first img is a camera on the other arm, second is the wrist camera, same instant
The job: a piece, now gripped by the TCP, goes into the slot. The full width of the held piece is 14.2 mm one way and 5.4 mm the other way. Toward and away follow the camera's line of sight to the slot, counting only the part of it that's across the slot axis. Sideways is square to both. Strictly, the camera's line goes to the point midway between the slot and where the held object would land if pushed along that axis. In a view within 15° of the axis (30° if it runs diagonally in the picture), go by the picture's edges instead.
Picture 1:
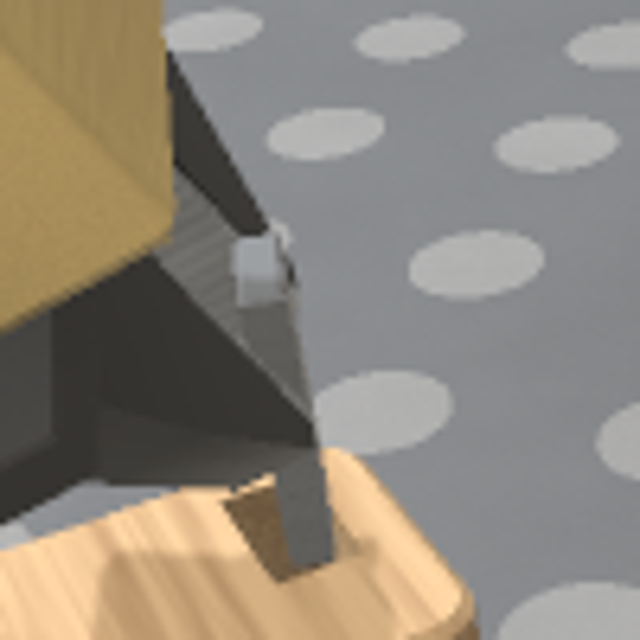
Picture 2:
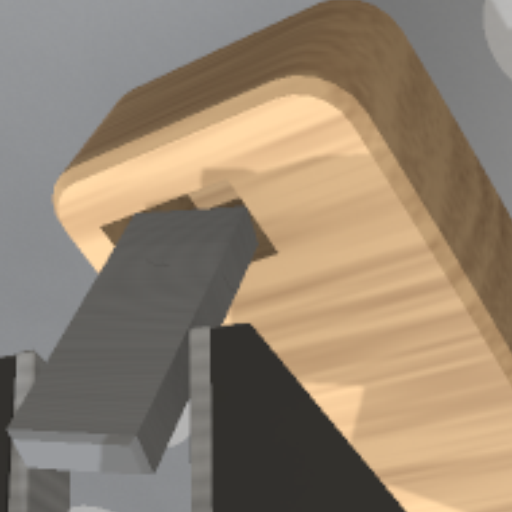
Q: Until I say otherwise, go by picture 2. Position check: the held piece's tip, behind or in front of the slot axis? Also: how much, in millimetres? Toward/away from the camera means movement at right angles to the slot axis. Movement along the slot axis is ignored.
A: 3.5 mm in front
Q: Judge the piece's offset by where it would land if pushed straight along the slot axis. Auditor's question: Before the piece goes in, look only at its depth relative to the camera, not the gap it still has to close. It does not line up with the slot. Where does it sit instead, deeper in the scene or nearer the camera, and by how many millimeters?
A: Nearer the camera, 3.5 mm
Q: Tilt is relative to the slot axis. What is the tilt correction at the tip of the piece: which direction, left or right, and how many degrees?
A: Right, 2°
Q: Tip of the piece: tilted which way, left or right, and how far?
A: 2° to the left
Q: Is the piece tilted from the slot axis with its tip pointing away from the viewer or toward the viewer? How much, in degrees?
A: 1° away
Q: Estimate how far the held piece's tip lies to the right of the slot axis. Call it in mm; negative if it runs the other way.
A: +0.2
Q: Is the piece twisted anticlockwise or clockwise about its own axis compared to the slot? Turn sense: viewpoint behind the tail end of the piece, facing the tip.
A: clockwise
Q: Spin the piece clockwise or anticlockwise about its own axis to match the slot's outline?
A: anticlockwise
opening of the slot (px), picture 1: [290, 526]
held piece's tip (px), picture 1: [311, 531]
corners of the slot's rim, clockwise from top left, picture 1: [219, 501], [304, 472], [365, 552], [275, 585]
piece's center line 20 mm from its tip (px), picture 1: [284, 393]
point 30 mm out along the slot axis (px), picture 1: [247, 309]
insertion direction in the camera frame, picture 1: [0.08, 0.83, 0.55]
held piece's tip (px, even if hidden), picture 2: [197, 224]
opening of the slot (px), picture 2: [186, 239]
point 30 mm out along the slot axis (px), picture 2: [81, 417]
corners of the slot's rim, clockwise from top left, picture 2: [99, 226], [226, 178], [278, 253], [150, 294]
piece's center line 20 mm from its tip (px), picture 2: [138, 338]
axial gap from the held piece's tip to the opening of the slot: 0.4 mm
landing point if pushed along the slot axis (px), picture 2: [199, 222]
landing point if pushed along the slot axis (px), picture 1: [312, 534]
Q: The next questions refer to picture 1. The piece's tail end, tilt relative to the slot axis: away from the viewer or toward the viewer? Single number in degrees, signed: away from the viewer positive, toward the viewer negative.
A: -3
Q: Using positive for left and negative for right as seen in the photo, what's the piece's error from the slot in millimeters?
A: -2.3 mm
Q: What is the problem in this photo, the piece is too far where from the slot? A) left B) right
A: B
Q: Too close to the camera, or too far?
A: Too close.
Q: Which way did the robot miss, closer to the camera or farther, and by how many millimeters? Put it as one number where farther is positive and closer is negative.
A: -2.6 mm
